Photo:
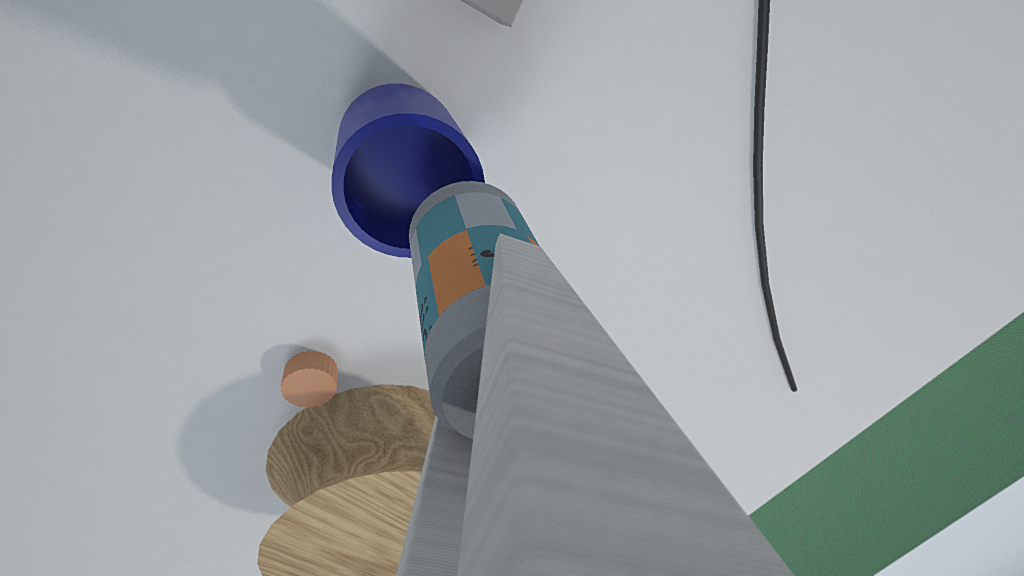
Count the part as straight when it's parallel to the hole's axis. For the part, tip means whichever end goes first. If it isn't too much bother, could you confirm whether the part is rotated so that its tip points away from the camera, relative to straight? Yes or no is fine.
No
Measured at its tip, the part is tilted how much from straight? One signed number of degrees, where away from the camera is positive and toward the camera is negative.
-2°
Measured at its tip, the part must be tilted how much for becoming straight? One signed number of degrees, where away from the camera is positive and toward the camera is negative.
+2°
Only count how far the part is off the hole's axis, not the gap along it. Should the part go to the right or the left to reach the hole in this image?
The left
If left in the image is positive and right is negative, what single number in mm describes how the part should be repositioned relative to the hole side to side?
+11.2 mm
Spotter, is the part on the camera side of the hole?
No
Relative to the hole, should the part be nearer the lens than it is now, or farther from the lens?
Nearer
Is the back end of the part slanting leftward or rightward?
It slants leftward.
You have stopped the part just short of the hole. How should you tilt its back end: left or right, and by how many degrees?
Right, 2°
